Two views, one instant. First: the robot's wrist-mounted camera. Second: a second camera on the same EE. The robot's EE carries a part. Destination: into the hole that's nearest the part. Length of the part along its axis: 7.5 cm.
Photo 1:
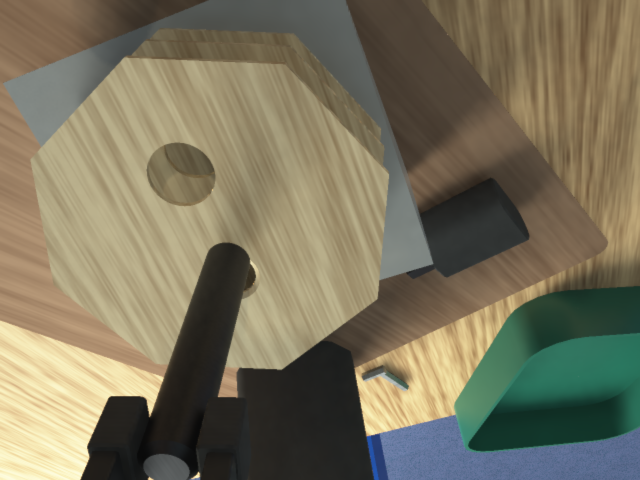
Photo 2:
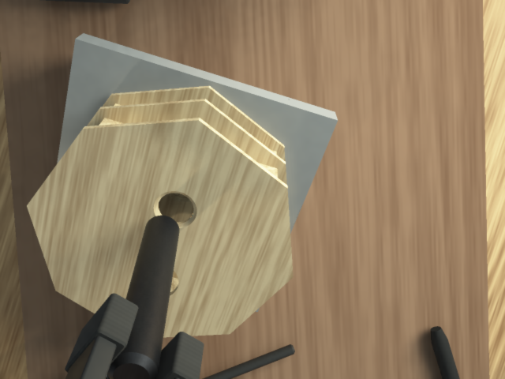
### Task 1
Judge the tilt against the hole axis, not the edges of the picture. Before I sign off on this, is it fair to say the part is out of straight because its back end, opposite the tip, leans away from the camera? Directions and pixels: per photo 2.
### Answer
No
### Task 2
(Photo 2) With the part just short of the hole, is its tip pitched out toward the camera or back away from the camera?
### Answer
Back away from the camera
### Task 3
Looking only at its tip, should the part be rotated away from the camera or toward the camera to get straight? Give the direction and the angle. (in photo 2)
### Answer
Toward the camera, 4°
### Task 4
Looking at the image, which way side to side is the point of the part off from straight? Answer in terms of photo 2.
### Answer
Left
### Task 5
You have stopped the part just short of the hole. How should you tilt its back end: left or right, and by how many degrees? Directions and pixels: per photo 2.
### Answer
Left, 3°
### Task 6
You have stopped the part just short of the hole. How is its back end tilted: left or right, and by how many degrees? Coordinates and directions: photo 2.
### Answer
Right, 3°
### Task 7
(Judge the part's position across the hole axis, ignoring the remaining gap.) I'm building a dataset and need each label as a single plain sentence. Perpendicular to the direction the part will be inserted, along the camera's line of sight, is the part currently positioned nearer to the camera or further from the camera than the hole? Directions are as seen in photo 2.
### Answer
It is positioned further from the camera.
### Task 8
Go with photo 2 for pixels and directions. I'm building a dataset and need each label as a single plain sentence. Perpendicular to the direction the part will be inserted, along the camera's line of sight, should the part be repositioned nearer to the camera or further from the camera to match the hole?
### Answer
It should be repositioned nearer to the camera.
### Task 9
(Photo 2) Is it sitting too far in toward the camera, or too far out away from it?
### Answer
Too far out away from it
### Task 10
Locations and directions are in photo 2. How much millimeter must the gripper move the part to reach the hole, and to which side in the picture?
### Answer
2.5 mm to the right
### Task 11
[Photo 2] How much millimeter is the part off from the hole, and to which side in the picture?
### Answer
2.5 mm to the left
